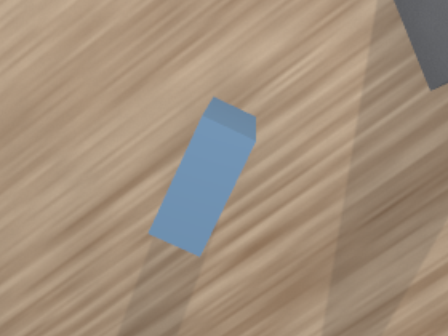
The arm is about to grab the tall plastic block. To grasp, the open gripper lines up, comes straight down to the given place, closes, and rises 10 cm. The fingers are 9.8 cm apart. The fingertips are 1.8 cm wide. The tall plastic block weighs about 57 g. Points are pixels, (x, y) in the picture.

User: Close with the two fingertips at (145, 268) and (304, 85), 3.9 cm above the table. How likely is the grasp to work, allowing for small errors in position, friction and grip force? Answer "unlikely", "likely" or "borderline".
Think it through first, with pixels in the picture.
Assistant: Way in: clear.
The fingers overlap it by 2.3 cm from their tips.
Width at the pads: 5.0 cm
Once gripped, the pads press on it about 5° from head-on.
Weight: about 57 g
Center of mass: (207, 169), 0.7 cm horizontally from the middle of where it's gripped
The pads can hold that.
Answer: likely
